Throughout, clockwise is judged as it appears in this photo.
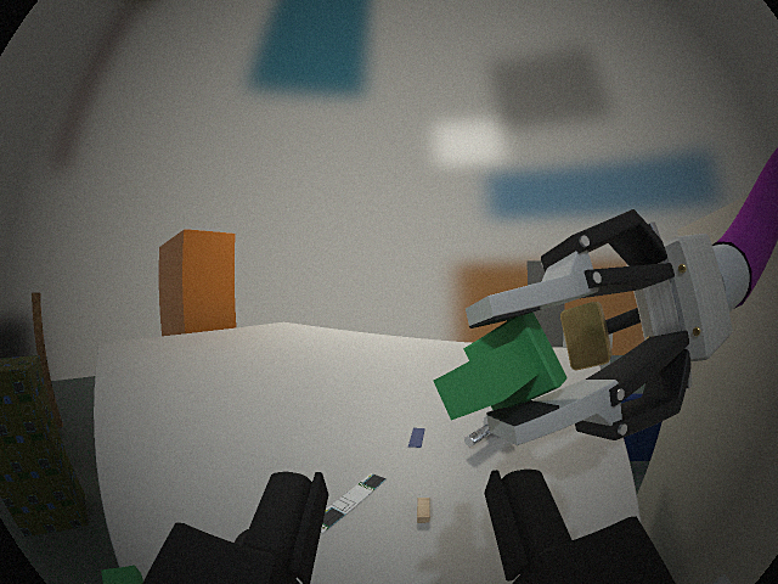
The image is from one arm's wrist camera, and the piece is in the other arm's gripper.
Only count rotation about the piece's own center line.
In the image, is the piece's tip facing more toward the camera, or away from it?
toward
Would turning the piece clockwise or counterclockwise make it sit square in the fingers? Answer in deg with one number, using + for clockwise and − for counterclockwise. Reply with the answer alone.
15.9
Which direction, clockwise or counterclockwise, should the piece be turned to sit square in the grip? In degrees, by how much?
clockwise, 15.9 deg
